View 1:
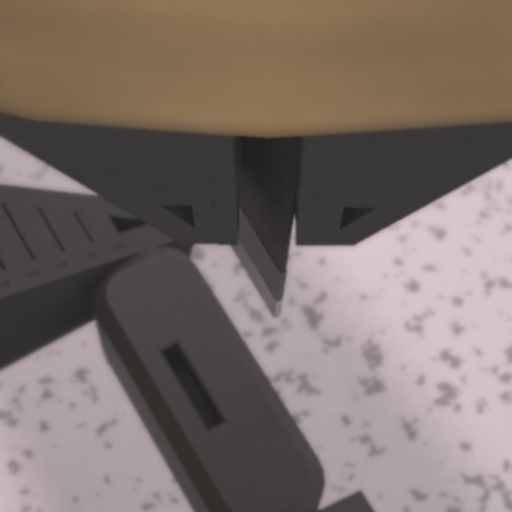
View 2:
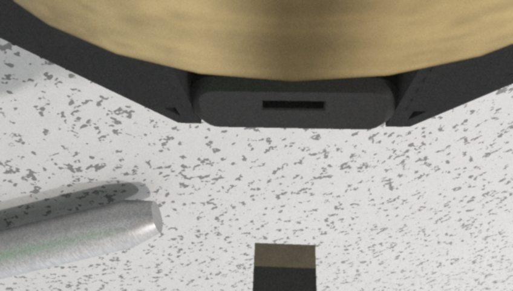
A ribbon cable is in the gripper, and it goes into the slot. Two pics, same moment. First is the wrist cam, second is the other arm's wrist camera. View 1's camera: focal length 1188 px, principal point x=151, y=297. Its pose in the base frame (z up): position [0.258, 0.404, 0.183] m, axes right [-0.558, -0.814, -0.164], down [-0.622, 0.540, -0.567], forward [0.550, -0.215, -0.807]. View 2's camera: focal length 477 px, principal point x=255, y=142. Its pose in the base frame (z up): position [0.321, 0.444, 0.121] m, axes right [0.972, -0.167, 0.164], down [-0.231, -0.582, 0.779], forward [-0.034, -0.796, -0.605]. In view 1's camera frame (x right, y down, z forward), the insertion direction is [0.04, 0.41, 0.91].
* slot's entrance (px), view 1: x=192, y=385
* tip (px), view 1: x=252, y=277
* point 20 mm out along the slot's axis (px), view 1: x=189, y=319
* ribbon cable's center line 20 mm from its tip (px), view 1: x=262, y=172
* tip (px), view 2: x=284, y=244
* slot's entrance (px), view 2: x=293, y=105
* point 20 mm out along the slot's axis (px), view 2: x=291, y=199
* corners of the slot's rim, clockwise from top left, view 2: x=262, y=101, x=324, y=102, x=323, y=109, x=262, y=108
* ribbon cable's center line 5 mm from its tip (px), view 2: x=284, y=274
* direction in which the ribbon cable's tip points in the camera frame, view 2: [0.04, -0.82, 0.58]
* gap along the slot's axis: 25 mm
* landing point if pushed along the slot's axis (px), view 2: x=287, y=128
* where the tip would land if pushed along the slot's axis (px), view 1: x=245, y=364
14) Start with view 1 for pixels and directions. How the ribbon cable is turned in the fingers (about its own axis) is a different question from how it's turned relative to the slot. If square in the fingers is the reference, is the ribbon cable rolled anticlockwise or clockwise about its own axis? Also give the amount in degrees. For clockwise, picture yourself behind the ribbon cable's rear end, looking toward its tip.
anticlockwise, 30°
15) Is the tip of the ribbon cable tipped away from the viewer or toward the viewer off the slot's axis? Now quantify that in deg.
toward, 1°
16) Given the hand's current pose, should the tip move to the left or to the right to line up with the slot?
left
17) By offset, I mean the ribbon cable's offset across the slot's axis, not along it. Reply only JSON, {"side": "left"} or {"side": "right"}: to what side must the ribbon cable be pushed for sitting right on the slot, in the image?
{"side": "left"}
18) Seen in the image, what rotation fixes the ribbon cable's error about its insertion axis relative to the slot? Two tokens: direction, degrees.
anticlockwise 2
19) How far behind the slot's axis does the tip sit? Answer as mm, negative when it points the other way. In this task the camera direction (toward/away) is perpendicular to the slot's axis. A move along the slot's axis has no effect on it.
3
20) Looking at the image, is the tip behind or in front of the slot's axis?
behind
